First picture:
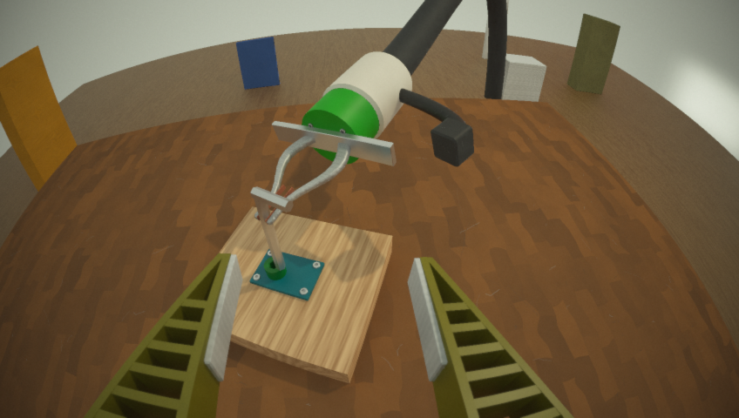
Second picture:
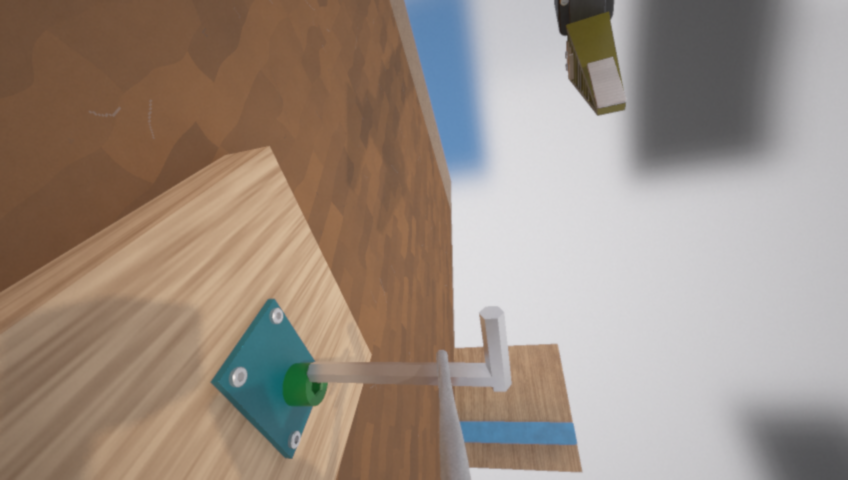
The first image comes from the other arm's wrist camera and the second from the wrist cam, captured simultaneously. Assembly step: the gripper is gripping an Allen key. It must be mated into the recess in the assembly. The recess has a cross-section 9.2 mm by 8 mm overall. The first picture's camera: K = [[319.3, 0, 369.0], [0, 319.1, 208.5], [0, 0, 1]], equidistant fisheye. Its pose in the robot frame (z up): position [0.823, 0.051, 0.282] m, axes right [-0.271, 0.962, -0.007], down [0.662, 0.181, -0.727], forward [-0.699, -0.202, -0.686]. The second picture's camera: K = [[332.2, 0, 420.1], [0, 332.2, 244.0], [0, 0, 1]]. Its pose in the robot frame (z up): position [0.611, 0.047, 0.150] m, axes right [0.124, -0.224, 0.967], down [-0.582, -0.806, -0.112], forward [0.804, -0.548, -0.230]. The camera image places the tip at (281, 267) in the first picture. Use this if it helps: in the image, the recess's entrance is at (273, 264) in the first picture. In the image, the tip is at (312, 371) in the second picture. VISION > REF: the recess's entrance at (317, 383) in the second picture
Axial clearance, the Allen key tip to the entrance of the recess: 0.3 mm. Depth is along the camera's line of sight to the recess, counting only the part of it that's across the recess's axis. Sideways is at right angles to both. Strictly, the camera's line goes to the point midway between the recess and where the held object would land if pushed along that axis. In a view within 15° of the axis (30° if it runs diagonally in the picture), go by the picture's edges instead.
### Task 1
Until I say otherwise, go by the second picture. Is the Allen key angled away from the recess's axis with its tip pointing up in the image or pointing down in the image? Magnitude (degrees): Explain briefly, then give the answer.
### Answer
Tip at (312, 371)
50 mm back along its center line: (420, 373)
If it were straight, that would be at (421, 368)
The difference has a component of 4.7 px down in the image
At about 2.64 px/mm, that's 4.7 / 2.64 = 1.8 mm
Its rear end leans asin(1.8 / 50) = 2° that way, so its tip points up in the image
Answer: Up, 2°
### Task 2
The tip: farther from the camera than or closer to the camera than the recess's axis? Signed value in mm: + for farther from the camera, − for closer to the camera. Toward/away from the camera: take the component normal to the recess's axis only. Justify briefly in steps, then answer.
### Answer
The second picture: tip at (312, 371), recess at (317, 383)
The first picture: tip at (281, 267), recess at (273, 264)
Let g be the gap along the axis, d the offset away from the second picture's camera, and s the offset downward in the second picture
s ≈ -5.1 mm
In the second picture it looks -2.9 mm out along the axis: 0.86 g + 0.51 d + 0.01 s = -2.9
In the first picture it looks 5.1 mm across the axis (right is positive): -0.98 d + 0.17 s = 5.1
Solving: g = 0.3 mm, d = -6.1 mm
Answer: -6.1
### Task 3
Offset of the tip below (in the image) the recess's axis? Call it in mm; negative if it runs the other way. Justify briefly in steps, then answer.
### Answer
Tip at (312, 371), recess at (317, 383)
Gap along the axis ≈ 0.3 mm
Pushed straight in, it lands at (311, 371)
Its miss has a component of 12.3 px up in the image
Scale that way ≈ 2.41 px/mm
Offset = 12.3 / 2.41 = 5.1 mm
Answer: -5.1
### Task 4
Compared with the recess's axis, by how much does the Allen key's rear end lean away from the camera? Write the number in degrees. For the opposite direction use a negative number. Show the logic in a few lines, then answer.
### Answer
If it were straight, the Allen key would be seen about 58° from end-on
It's seen about 57° from end-on
Its rear end leans 58 - 57 = 1° closer to the camera, so its tip points farther from the camera
Answer: -1
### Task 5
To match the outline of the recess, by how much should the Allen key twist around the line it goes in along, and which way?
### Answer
Anticlockwise, 13°.
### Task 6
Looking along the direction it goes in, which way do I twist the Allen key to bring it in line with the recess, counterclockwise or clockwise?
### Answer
Twist it 13° counterclockwise.
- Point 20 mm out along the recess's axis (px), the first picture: (268, 249)
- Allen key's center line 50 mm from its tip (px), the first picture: (268, 225)
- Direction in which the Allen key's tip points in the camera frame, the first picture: [0.00, 0.75, 0.66]
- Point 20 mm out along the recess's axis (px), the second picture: (358, 383)
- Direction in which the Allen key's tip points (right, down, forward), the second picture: [-0.96, 0.08, 0.26]
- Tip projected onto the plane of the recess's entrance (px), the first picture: (281, 267)
